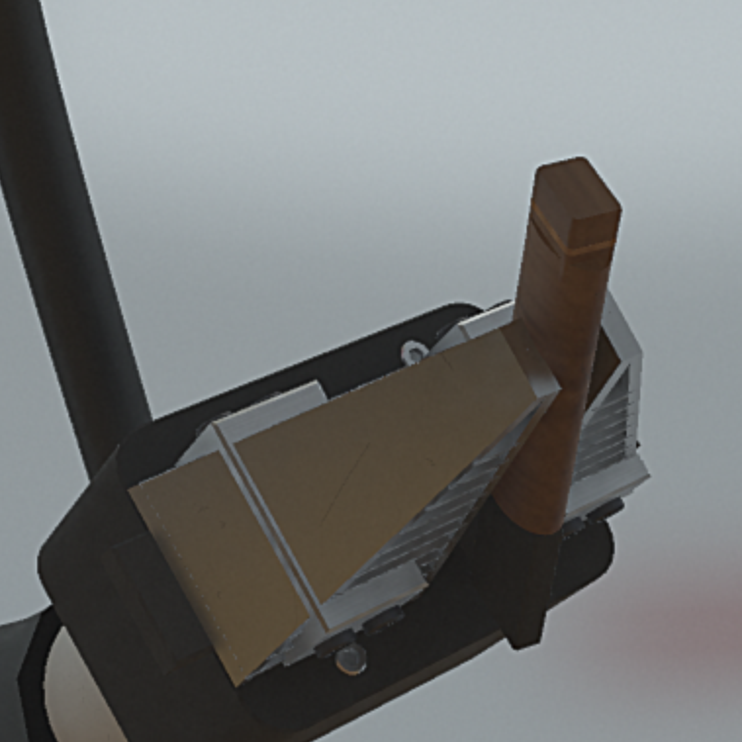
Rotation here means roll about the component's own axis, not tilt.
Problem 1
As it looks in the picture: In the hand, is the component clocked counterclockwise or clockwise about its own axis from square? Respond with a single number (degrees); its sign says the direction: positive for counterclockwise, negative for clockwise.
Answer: -12
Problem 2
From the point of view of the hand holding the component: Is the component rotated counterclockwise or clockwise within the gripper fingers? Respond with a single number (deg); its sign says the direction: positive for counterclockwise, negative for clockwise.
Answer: 12
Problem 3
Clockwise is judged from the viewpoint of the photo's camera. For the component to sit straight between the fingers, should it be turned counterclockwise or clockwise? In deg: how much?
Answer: counterclockwise, 12 deg
